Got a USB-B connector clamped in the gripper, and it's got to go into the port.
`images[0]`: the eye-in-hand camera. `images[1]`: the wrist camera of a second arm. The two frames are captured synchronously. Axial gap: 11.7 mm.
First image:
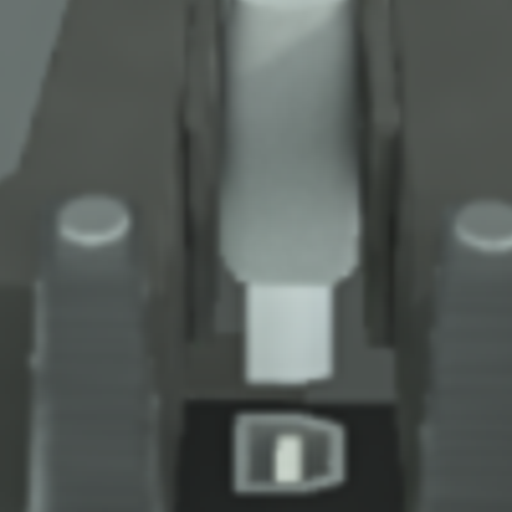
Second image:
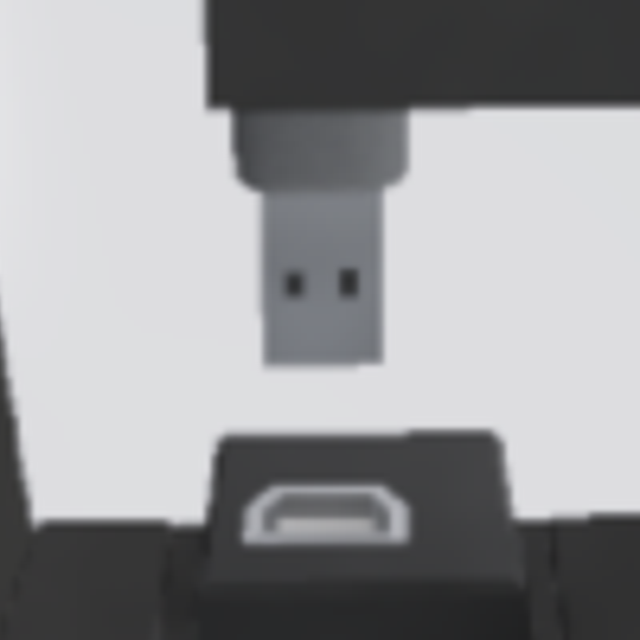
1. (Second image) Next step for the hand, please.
It's lined up and straight, so guide it straight in.
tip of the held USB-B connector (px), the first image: (289, 356)
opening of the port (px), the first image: (289, 452)
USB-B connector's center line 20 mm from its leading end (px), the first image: (290, 178)
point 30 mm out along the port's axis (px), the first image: (290, 194)
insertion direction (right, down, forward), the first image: [0.05, 0.87, 0.50]
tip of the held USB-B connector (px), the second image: (323, 350)
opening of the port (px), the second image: (326, 513)
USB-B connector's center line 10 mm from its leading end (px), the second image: (321, 203)
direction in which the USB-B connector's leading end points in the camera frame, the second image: [0.04, 0.92, 0.40]
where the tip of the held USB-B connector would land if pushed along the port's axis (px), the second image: (326, 513)
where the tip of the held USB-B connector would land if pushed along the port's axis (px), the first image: (289, 452)
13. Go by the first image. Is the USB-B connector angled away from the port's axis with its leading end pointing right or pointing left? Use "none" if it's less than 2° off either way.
none
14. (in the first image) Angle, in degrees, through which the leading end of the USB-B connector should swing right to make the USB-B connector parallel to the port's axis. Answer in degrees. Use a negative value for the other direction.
0
